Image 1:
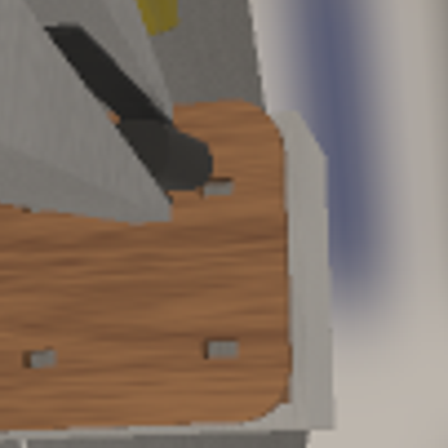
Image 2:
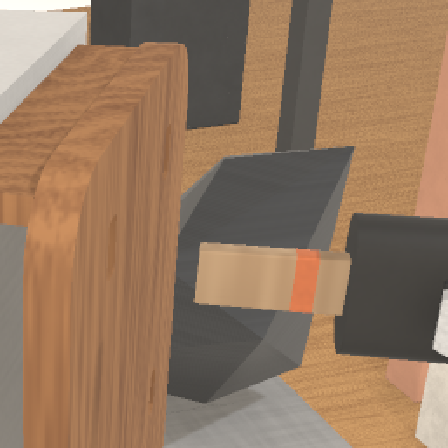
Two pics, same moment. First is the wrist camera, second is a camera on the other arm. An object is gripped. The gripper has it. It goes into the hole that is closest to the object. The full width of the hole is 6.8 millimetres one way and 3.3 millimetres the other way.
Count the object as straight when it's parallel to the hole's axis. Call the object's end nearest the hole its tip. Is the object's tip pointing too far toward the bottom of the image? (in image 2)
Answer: Yes
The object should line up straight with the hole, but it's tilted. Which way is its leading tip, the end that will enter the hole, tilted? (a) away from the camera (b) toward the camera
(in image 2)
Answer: b
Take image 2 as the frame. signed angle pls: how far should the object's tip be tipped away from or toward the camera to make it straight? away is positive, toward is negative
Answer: +7.5°
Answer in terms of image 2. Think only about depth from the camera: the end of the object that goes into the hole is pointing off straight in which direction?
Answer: Toward the camera
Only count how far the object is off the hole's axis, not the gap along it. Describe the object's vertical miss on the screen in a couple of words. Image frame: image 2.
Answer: Too far down
